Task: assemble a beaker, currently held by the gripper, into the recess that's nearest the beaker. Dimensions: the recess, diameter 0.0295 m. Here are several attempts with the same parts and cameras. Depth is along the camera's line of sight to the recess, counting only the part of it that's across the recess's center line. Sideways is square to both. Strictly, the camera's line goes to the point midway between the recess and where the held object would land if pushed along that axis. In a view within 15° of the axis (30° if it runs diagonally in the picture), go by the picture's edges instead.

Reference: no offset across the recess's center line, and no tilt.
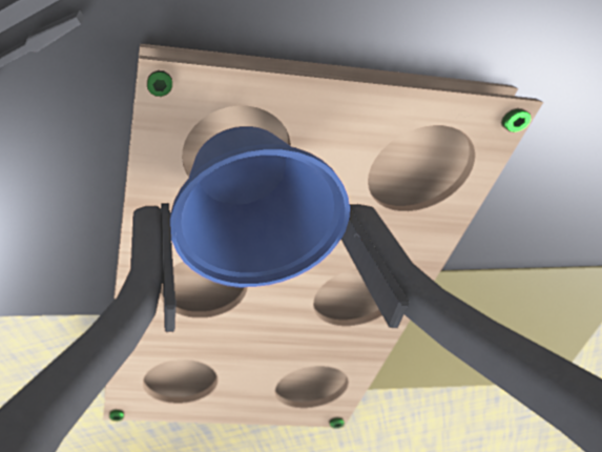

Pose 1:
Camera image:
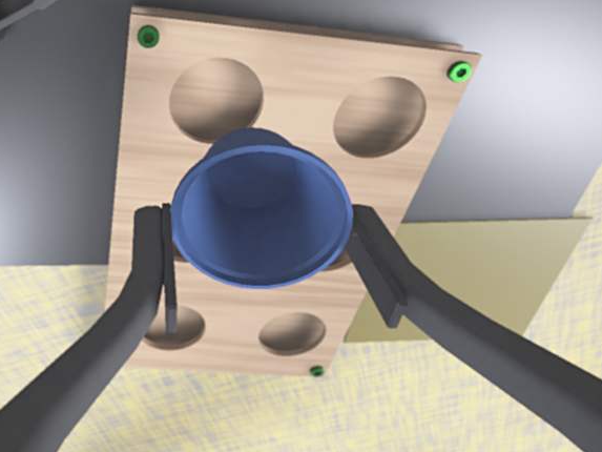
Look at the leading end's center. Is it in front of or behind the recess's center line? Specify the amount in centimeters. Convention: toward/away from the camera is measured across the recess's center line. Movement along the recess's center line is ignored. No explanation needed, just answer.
0.8 cm behind
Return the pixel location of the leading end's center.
(250, 169)
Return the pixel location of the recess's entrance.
(216, 103)
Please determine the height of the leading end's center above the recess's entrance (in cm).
2.8

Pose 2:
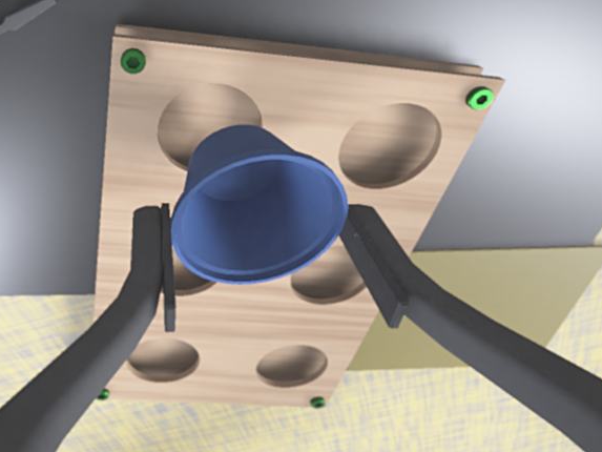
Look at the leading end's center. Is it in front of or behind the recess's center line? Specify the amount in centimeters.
0.4 cm behind
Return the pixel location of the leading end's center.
(236, 165)
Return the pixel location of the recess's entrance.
(209, 131)
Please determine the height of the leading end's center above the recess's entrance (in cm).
1.3

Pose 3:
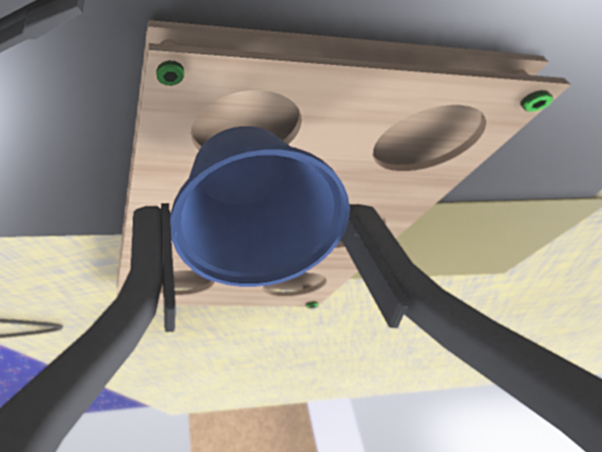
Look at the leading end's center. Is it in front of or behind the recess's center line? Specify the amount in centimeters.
0.2 cm behind
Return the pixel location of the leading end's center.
(240, 167)
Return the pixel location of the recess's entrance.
(245, 130)
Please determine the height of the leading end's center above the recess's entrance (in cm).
1.0
